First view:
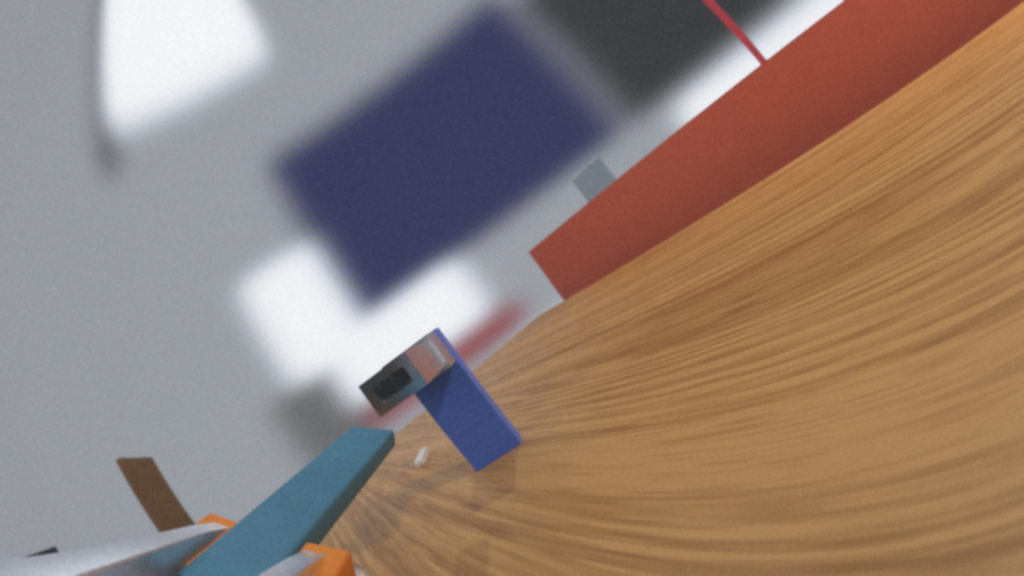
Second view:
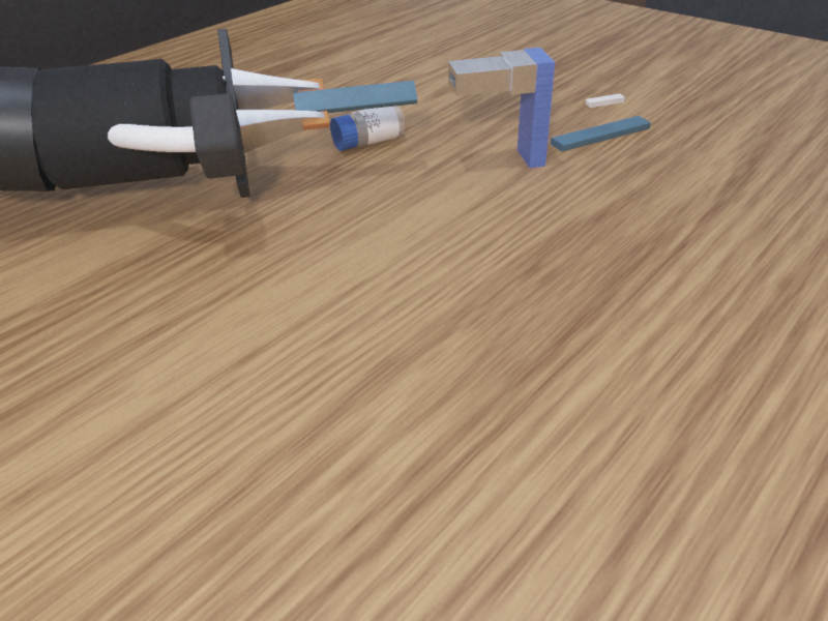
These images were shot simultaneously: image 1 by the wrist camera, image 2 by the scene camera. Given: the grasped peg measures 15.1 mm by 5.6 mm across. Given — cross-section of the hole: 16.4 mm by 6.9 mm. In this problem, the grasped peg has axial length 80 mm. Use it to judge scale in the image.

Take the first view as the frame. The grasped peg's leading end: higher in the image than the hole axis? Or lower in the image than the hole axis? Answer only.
lower

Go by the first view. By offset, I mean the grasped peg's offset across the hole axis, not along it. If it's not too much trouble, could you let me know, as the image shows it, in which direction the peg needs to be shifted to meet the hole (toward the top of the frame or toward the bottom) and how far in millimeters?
Toward the top of the frame, 11.6 mm

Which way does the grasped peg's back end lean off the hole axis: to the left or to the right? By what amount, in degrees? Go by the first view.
0 degrees

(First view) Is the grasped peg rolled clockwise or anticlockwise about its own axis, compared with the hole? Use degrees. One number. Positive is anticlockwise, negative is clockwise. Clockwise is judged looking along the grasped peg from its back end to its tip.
-36

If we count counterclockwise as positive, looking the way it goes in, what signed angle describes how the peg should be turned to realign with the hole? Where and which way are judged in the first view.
36°

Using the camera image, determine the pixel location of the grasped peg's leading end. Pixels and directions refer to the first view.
[372, 436]

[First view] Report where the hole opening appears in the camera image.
[391, 385]

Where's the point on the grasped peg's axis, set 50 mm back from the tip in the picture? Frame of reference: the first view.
[296, 515]

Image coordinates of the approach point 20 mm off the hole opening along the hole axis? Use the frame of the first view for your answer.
[373, 399]

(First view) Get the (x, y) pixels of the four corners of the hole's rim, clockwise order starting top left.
[370, 389], [402, 365], [414, 381], [381, 404]

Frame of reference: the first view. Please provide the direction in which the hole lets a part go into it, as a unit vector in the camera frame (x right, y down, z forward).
[0.00, 0.00, 1.00]

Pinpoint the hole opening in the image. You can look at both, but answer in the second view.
[452, 78]

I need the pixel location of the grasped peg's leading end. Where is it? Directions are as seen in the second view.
[415, 92]

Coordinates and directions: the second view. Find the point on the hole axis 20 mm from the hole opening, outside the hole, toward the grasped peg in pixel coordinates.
[422, 81]

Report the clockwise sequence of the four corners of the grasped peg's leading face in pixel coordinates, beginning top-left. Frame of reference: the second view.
[413, 79], [417, 99], [417, 104], [413, 84]

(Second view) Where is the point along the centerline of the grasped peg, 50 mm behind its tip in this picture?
[340, 99]

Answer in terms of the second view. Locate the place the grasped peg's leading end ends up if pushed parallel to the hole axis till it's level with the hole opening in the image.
[449, 88]

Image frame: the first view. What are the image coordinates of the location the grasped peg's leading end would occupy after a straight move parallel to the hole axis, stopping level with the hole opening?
[393, 415]
